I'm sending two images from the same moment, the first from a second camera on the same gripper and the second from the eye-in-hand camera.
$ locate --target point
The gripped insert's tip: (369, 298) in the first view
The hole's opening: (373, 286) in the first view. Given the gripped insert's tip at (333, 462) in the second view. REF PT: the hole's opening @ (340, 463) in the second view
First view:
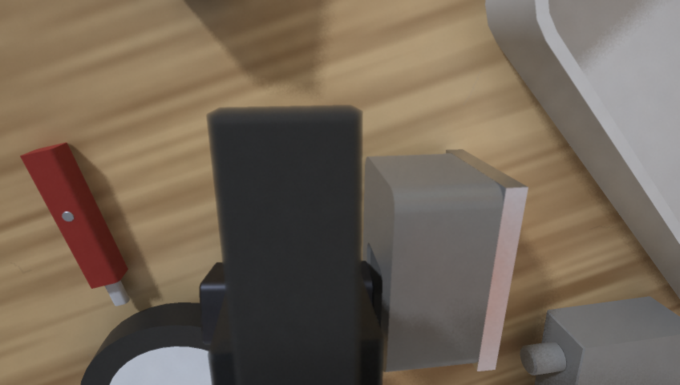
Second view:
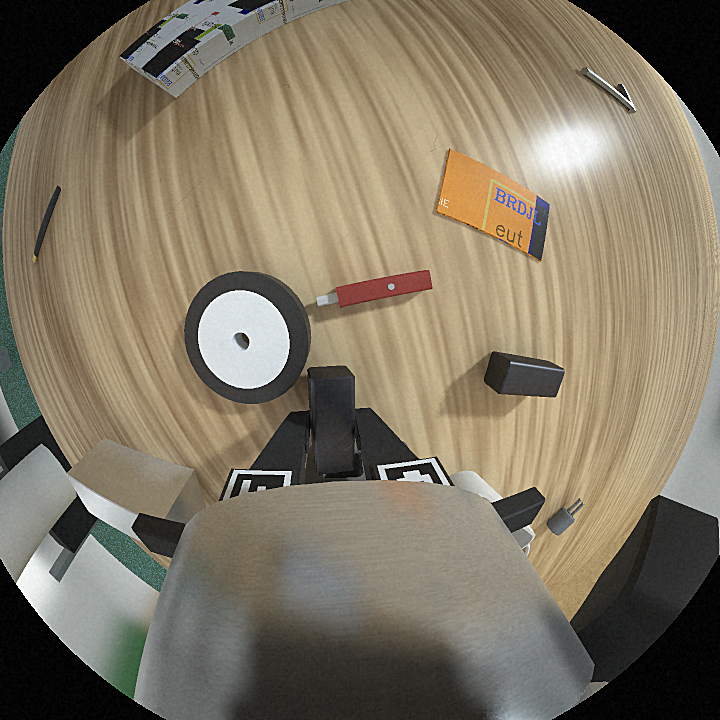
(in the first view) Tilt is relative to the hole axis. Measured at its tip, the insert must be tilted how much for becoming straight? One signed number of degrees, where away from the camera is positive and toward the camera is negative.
+3°
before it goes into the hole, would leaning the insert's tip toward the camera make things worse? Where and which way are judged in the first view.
yes
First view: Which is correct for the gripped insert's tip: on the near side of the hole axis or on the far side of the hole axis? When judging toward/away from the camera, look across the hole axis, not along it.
far side
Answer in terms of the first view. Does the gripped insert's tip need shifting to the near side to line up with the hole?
yes
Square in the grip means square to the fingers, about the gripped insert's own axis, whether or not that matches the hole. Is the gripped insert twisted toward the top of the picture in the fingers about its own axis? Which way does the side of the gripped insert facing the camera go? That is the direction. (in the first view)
yes
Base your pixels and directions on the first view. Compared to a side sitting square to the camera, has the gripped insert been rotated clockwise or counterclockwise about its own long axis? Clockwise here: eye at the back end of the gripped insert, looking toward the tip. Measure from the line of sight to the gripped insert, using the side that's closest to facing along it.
clockwise
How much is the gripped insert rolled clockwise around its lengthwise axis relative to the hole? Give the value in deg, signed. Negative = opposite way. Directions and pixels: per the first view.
-11
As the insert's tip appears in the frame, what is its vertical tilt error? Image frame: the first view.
Tip tilted down
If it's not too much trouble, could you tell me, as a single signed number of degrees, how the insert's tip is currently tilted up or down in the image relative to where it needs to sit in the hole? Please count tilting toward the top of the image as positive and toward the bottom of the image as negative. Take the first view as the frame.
-3°
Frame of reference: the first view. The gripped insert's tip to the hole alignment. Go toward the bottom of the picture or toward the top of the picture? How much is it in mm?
up, 2.6 mm
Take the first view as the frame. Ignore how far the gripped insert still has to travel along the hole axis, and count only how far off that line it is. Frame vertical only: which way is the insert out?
Toward the bottom
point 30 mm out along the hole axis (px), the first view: (245, 296)
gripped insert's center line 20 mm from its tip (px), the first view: (286, 299)
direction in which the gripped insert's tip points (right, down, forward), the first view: [1.00, 0.00, 0.05]
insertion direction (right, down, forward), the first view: [0.99, -0.05, 0.12]
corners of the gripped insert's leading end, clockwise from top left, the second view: (313, 454), (346, 451), (354, 470), (317, 474)
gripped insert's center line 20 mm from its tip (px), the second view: (331, 418)
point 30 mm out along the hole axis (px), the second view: (337, 397)
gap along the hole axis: 0.8 mm
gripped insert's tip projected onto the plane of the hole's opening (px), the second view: (333, 463)
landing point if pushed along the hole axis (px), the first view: (373, 298)
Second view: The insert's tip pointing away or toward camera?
toward
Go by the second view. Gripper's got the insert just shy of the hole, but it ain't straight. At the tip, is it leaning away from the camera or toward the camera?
Toward
